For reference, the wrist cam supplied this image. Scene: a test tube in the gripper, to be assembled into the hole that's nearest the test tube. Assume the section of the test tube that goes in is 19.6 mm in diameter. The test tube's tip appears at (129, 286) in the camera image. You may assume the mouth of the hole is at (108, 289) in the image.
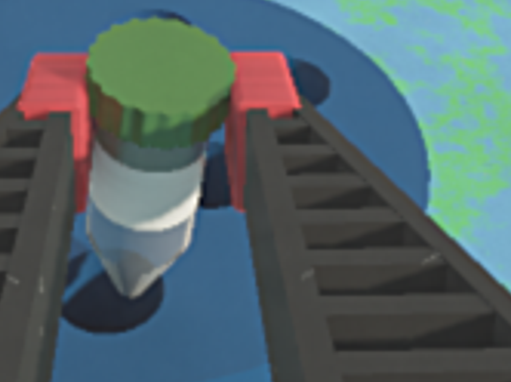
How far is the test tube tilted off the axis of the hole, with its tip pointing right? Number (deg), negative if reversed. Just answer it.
-5
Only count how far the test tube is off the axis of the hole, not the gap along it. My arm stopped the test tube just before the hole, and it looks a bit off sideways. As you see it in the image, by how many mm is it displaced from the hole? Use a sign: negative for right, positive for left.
-4.3 mm
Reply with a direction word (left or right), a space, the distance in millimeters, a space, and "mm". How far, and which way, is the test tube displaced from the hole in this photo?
right 4.3 mm
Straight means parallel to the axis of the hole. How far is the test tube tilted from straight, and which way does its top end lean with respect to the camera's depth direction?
3 degrees, top end toward the camera
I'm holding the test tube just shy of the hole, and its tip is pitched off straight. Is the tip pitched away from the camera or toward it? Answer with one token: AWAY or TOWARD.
AWAY
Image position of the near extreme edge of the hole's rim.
(108, 334)
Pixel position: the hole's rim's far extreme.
(108, 247)
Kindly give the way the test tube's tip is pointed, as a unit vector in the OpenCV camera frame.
[-0.14, 0.74, 0.65]
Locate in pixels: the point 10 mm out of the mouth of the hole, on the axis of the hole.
(107, 254)
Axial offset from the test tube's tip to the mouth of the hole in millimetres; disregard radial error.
0.4 mm
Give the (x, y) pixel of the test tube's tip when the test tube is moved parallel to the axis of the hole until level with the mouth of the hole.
(129, 288)
